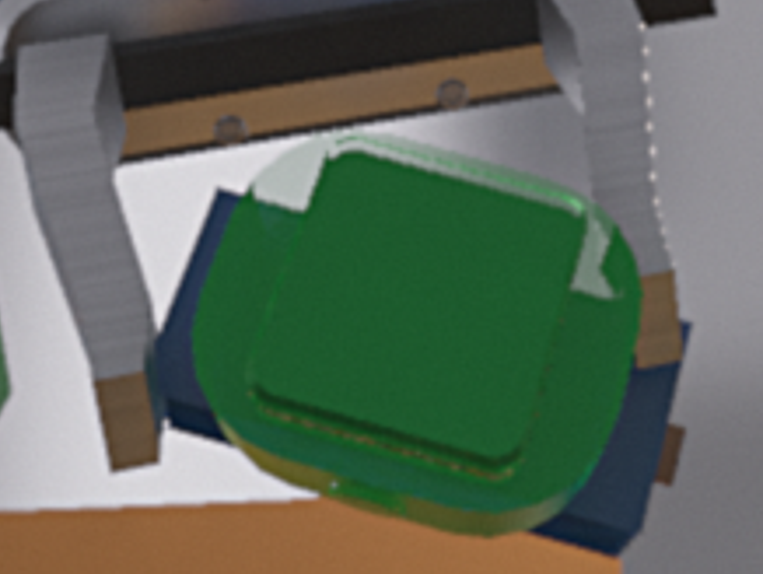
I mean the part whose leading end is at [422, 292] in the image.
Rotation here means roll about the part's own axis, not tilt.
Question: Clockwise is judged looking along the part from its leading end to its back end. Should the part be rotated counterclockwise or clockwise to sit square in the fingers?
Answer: Counterclockwise
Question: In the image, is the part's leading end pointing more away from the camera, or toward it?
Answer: Toward
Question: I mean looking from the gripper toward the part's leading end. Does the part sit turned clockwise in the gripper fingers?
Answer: No
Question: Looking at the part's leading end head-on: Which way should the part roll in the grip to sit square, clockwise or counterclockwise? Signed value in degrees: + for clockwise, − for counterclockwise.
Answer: -27
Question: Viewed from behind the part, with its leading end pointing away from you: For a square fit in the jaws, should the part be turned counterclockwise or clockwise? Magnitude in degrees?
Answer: Clockwise, 27 deg
